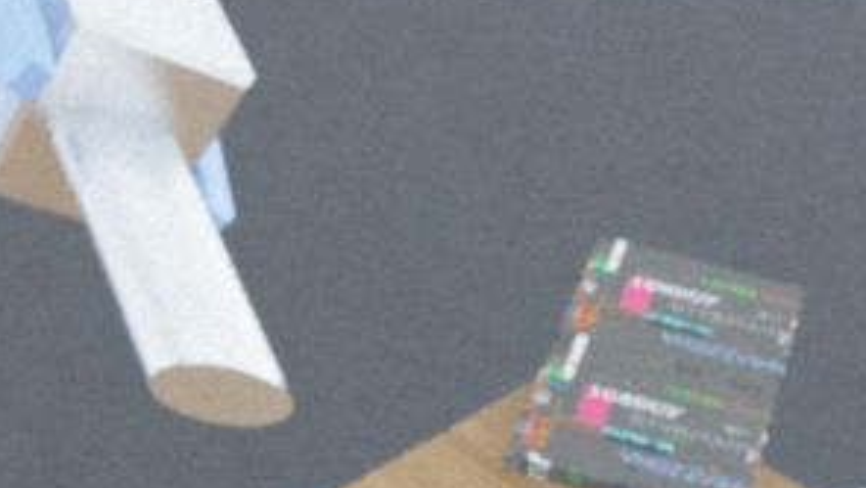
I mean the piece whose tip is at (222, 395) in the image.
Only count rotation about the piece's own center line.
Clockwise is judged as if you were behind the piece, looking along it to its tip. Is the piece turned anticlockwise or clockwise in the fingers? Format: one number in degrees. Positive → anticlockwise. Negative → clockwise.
-18.3
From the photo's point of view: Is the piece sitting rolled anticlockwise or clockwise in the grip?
Anticlockwise
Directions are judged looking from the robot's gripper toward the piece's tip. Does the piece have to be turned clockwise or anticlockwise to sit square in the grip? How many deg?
18.3° anticlockwise
